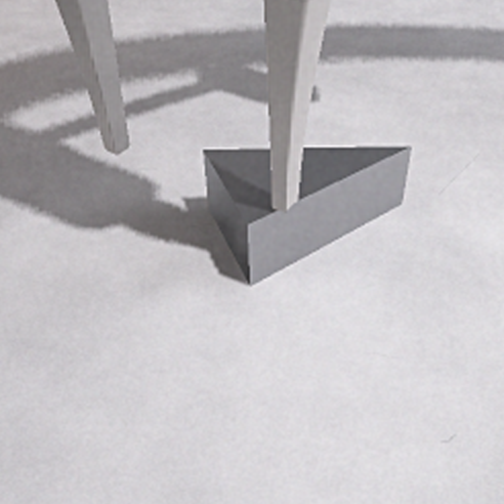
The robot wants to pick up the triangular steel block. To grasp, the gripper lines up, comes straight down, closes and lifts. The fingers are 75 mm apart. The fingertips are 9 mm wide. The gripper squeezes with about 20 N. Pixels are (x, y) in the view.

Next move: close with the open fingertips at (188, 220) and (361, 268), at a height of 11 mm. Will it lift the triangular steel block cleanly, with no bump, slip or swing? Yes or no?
No
